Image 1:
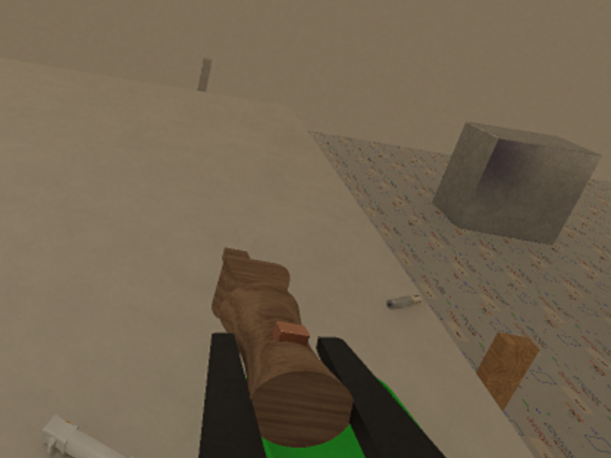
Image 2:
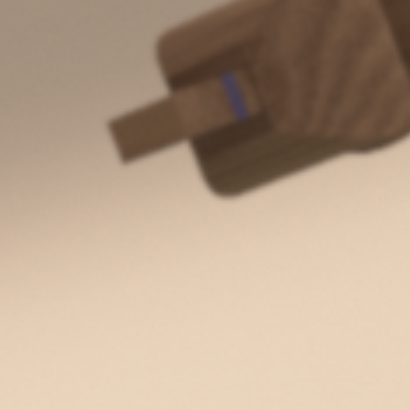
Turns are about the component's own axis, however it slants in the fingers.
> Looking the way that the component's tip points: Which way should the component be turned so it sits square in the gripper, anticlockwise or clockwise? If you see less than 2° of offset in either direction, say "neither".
Anticlockwise
